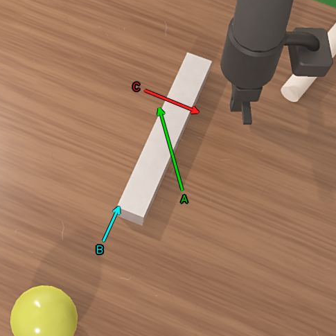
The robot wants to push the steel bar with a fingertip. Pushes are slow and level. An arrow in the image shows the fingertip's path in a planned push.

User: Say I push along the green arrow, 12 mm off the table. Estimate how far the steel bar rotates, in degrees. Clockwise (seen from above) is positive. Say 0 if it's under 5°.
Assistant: 0

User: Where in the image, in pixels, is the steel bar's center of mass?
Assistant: (165, 135)
